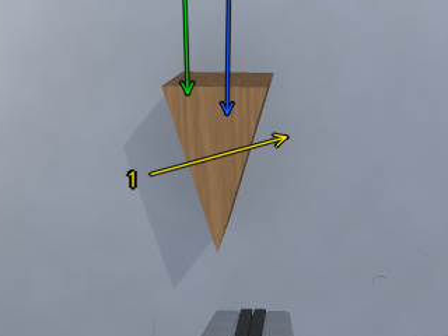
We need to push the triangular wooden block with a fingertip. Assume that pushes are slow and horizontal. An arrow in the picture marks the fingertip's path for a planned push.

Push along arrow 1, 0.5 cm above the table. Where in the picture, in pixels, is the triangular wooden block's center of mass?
(222, 132)

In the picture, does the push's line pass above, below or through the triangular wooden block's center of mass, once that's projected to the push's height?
Below it

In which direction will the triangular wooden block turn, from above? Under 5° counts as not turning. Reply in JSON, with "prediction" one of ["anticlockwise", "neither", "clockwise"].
{"prediction": "anticlockwise"}
